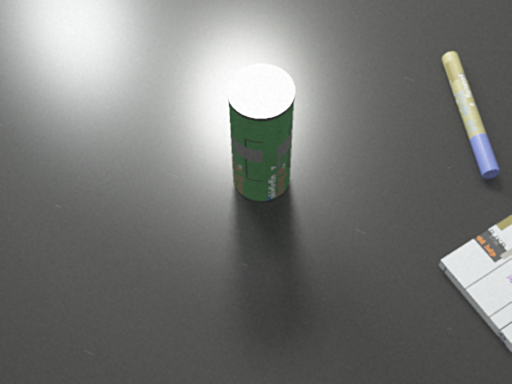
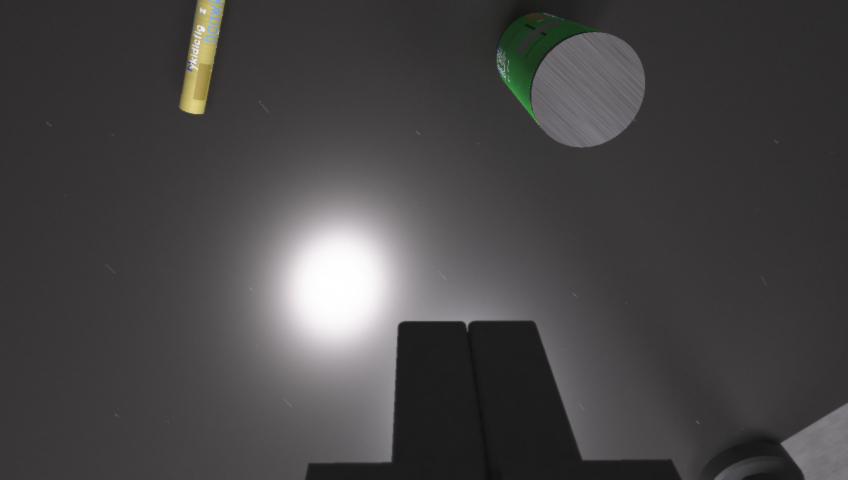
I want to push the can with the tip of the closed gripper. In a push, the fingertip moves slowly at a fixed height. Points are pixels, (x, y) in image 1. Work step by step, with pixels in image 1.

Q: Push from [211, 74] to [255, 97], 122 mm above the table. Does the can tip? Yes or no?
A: Center of mass: [261, 138]
The push is 122 mm up, and the edge of the base is 26 mm past the center of mass.
Tipping takes table friction over about 0.2, and most tables have more.
Answer: Yes
